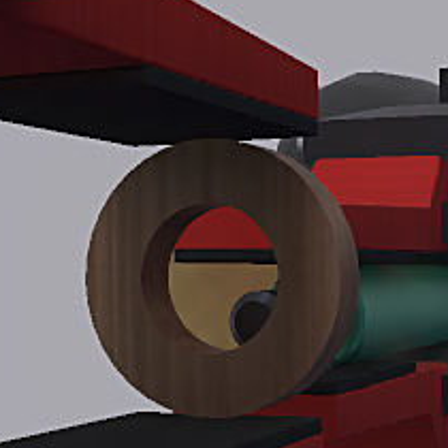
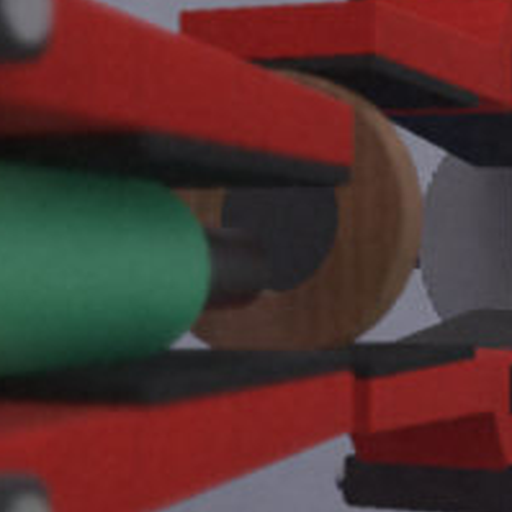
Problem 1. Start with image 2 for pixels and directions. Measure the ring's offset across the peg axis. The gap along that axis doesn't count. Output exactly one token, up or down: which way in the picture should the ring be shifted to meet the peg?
down
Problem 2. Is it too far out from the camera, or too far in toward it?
Too far out from the camera, 2.2 mm.
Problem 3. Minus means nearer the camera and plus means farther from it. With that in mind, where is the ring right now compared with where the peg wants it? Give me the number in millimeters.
+2.2 mm
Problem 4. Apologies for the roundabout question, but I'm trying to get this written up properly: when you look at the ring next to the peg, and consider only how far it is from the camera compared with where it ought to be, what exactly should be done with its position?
Move it closer to the camera
